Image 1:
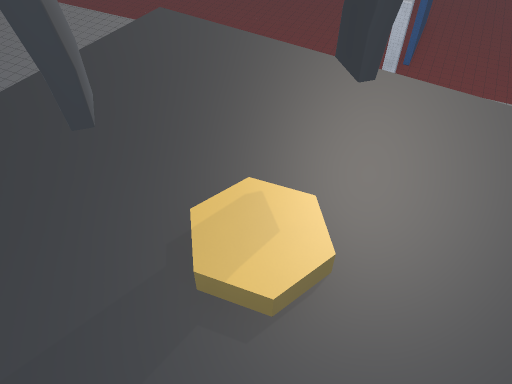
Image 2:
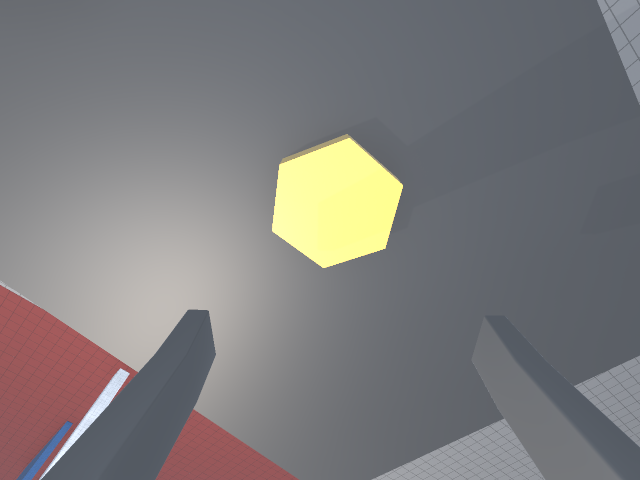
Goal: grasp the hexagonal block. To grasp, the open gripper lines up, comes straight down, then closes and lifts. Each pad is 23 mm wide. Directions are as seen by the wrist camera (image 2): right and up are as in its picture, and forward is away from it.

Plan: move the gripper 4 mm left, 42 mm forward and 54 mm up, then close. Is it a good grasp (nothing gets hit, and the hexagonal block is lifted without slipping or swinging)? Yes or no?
Yes

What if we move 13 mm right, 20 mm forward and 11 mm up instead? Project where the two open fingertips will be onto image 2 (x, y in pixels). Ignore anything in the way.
[255, 296] and [484, 300]

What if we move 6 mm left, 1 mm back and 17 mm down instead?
[195, 379] and [463, 384]

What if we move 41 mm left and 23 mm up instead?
[106, 274] and [370, 279]

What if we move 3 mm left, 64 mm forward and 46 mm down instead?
[244, 381] and [419, 384]

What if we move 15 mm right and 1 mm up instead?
[252, 330] and [517, 335]

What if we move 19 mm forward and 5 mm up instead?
[226, 310] and [456, 314]

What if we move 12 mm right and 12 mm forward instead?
[251, 325] and [492, 330]
